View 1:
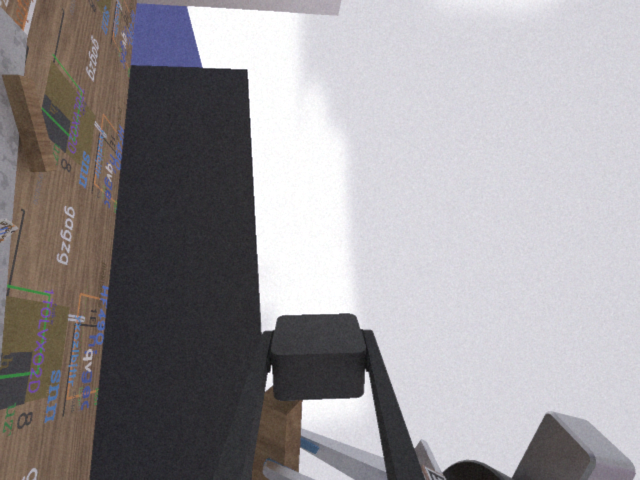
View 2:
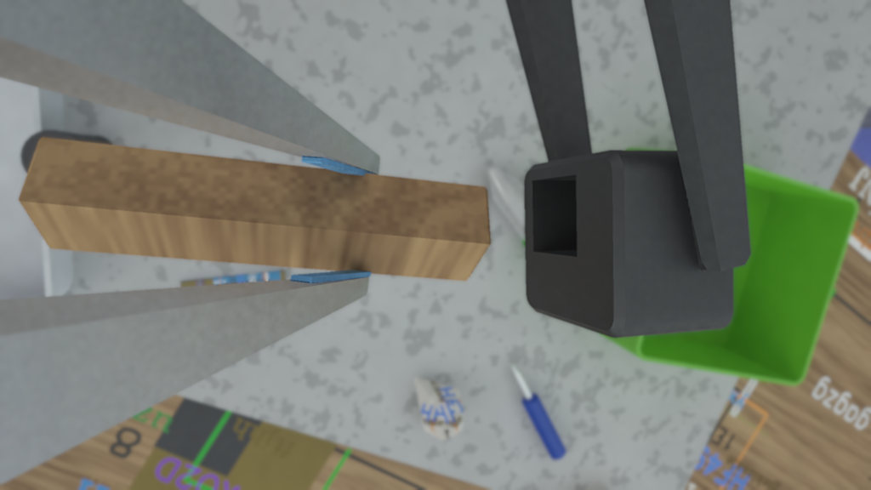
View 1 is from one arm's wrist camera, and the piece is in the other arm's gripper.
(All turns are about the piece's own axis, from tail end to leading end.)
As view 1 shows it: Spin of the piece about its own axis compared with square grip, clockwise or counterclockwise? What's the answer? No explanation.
Clockwise
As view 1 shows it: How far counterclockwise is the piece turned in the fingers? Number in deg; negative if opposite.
-30
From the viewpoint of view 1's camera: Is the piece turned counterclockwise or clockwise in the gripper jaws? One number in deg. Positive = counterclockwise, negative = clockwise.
-30
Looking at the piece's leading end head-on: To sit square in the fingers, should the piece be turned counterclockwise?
Yes
